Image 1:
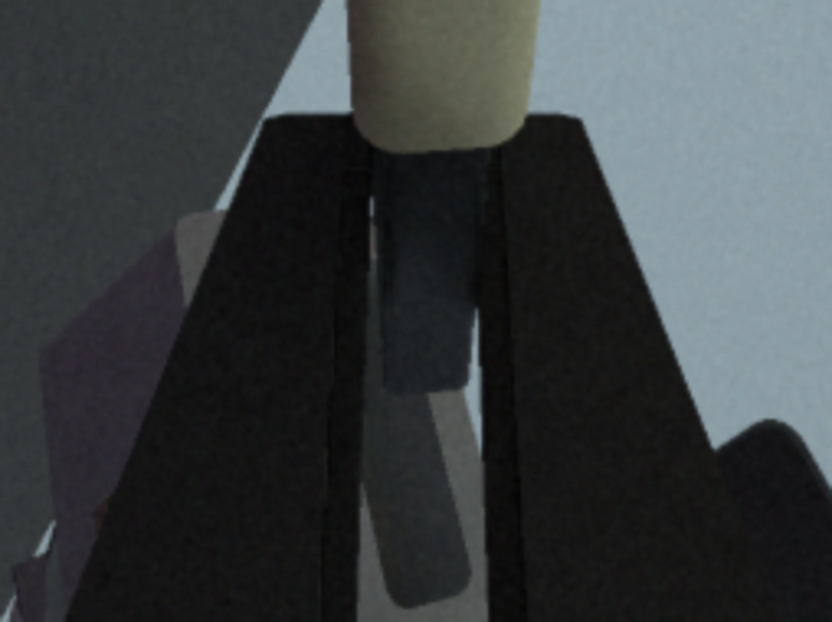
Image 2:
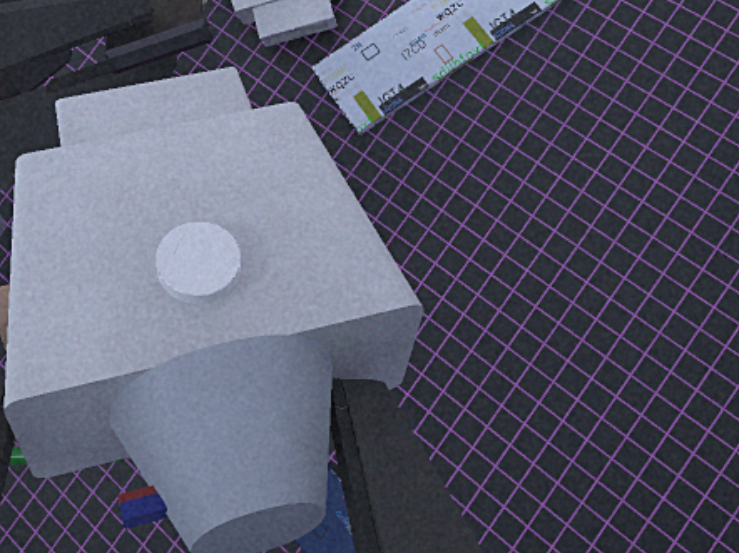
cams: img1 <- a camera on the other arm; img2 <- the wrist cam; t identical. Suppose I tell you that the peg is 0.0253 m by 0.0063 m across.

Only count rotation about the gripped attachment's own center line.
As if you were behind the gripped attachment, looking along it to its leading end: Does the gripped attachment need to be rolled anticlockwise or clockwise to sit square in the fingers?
clockwise

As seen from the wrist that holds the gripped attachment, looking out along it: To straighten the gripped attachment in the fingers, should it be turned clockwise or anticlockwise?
clockwise
